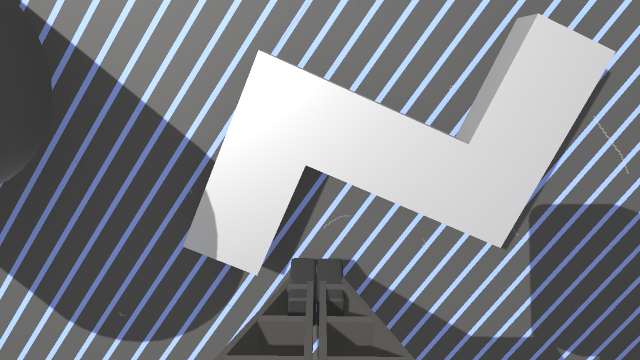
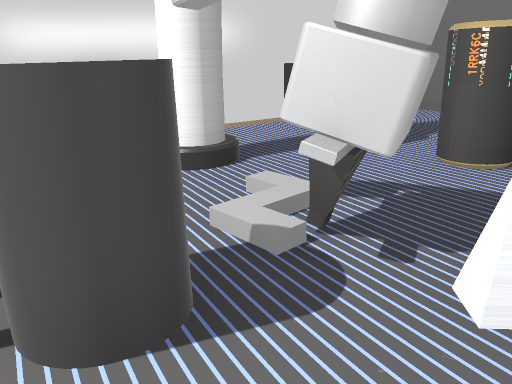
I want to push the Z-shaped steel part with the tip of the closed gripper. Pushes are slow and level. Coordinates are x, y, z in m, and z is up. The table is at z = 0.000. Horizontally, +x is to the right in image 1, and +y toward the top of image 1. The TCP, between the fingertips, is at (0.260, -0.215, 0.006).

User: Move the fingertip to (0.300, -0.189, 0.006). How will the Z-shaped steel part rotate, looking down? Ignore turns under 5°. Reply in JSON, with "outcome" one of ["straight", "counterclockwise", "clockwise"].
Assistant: {"outcome": "counterclockwise"}

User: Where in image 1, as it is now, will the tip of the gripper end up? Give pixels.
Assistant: (453, 190)

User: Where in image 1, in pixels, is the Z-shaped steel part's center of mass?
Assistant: (383, 150)

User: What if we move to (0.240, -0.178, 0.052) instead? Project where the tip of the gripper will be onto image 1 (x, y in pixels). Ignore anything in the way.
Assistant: (206, 198)
